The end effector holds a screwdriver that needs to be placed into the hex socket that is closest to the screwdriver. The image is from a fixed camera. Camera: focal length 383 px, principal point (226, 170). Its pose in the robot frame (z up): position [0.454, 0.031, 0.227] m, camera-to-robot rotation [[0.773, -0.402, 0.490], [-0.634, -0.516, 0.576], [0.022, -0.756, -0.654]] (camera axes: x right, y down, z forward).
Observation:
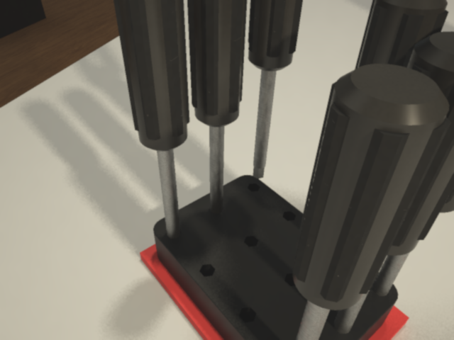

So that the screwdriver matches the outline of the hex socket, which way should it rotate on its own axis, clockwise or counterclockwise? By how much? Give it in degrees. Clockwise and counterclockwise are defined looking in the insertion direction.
Unclear from this view: probably between 37° clockwise and 8° clockwise. I'd look again from closer, or from another side.

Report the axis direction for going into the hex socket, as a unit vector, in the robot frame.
[0.00, 0.00, -1.00]

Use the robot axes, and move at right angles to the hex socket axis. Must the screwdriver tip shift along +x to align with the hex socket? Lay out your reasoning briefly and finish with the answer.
Move right ≈ -2.4 mm, along [0.69, -0.72, 0.00]
Move to the far side ≈ 0.4 mm, along [0.72, 0.69, 0.00]
x: -2.4 × 0.69 + 0.4 × 0.72 = -1.4 mm
=> no

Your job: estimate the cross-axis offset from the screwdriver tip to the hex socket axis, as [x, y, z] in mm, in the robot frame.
[-1.4, 2.0, 0.0]

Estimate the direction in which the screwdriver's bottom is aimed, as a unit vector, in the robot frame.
[0.00, 0.00, -1.00]

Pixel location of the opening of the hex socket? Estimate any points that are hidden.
(253, 187)

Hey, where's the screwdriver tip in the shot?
(258, 175)

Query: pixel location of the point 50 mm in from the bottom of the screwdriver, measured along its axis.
(264, 115)

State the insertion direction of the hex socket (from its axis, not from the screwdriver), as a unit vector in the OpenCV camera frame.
[-0.02, 0.76, 0.65]

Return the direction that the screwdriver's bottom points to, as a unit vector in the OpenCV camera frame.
[-0.02, 0.76, 0.65]

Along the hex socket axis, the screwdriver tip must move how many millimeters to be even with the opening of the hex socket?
12.5 mm

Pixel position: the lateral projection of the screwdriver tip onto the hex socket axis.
(254, 174)

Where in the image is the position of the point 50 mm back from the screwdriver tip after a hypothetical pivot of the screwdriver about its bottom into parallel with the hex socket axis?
(264, 115)

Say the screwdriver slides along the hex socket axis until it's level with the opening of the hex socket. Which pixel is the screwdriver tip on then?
(257, 188)
